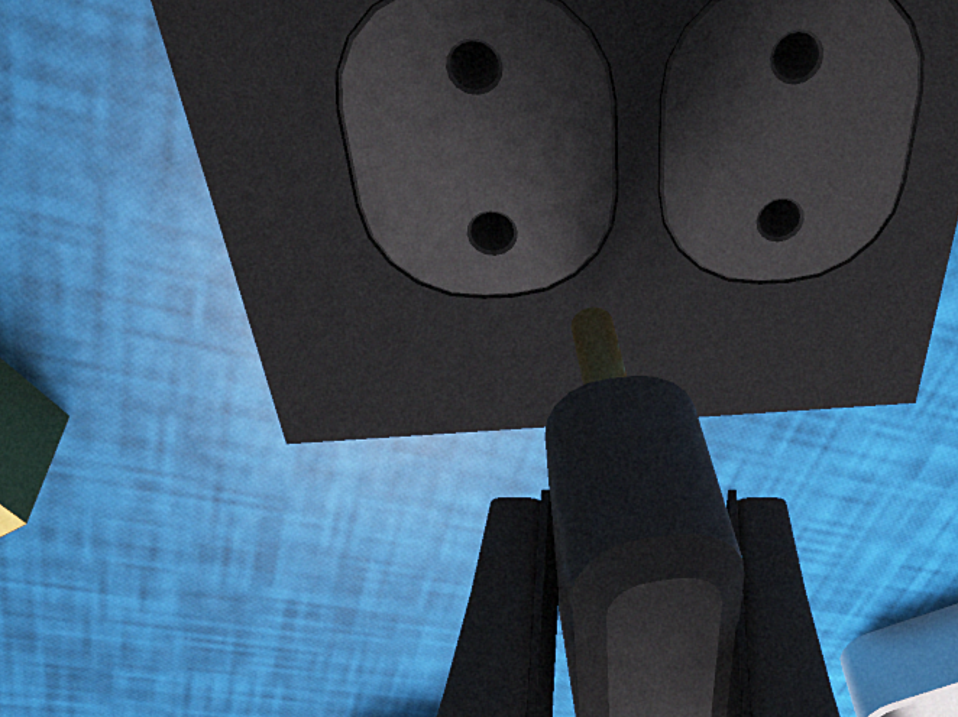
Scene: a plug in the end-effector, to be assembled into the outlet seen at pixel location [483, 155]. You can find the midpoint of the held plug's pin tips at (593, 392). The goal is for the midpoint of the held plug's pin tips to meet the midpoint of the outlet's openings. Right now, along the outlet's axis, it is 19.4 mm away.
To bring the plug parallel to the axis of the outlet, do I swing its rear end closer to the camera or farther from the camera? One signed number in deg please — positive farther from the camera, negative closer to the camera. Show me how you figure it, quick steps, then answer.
Tip at (593, 392)
30 mm back along its center line: (640, 603)
If it were straight, that would be at (619, 598)
The difference has a component of 7.8 px farther from the camera
At about 7.22 px/mm, that's 7.8 / 7.22 = 1.1 mm
Its rear end leans asin(1.1 / 30) = 2° that way, so its tip points closer to the camera
So: -2
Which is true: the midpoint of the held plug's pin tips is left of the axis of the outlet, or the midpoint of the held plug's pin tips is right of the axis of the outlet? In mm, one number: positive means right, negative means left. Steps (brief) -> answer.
Tip at (593, 392), outlet at (483, 155)
Gap along the axis ≈ 19.4 mm
Pushed straight in, it lands at (581, 294)
Its miss has a component of 85.9 px right
Scale that way ≈ 8.73 px/mm
Offset = 85.9 / 8.73 = 9.8 mm
So: 9.8
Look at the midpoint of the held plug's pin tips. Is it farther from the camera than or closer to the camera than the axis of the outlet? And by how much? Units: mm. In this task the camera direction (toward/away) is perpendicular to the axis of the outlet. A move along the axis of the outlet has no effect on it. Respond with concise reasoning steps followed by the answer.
Tip at (593, 392), outlet at (483, 155)
Gap along the axis ≈ 19.4 mm
Pushed straight in, it lands at (581, 294)
Its miss has a component of 143.5 px farther from the camera
Scale that way ≈ 7.84 px/mm
Offset = 143.5 / 7.84 = 18.3 mm
So: Farther, 18.3 mm
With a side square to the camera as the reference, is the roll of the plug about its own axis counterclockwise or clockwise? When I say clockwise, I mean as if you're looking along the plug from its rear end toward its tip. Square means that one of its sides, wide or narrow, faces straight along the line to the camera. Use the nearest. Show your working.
Across its tip, its midline runs from (574, 394) to (612, 391)
Square to the camera, that would run from (575, 396) to (612, 389)
So it's rolled about 8° clockwise
So: Clockwise
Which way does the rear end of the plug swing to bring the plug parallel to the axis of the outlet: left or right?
Left
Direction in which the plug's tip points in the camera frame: [-0.19, -0.73, 0.66]
